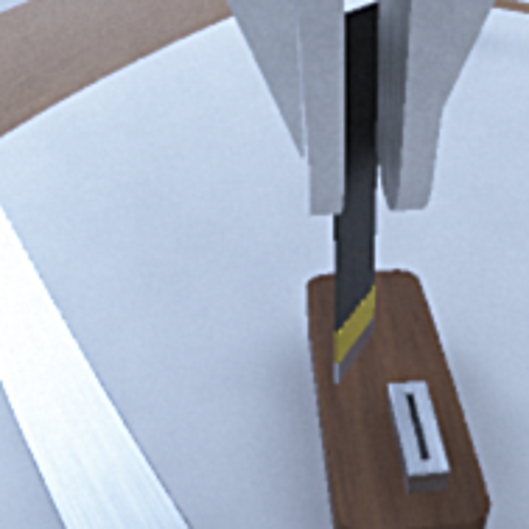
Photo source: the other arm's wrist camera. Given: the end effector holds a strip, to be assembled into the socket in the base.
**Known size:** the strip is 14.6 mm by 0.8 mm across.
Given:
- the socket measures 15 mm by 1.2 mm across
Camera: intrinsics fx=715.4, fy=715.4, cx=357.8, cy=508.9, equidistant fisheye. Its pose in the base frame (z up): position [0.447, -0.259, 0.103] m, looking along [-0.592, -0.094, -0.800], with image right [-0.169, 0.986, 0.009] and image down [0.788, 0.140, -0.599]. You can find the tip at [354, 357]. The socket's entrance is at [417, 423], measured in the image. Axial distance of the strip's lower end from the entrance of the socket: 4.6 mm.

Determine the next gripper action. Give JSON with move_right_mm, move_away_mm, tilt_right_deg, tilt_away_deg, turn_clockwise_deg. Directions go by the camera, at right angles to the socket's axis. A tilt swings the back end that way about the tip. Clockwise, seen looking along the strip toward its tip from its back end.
{"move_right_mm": 10.8, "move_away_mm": -10.2, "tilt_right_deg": 0, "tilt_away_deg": -3, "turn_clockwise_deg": -31}

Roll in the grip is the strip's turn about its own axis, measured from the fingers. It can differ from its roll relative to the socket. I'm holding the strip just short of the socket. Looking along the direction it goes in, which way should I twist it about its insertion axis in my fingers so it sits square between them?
Counterclockwise

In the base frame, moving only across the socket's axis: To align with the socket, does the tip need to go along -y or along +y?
+y

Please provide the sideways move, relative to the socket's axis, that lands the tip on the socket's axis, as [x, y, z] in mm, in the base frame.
[8.9, 11.9, 0.0]

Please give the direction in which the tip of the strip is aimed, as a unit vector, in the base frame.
[0.06, 0.01, -1.00]

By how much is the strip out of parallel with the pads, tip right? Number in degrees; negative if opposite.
-1

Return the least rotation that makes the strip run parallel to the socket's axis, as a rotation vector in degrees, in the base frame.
[0, 3, 0]
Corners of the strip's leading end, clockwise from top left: [369, 333], [373, 334], [338, 383], [334, 382]
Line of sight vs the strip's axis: 52°
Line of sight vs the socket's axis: 44°
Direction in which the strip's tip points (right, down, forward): [-0.01, 0.64, 0.77]
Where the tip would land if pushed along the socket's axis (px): [354, 377]
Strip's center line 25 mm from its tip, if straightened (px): [355, 228]
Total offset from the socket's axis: 15 mm
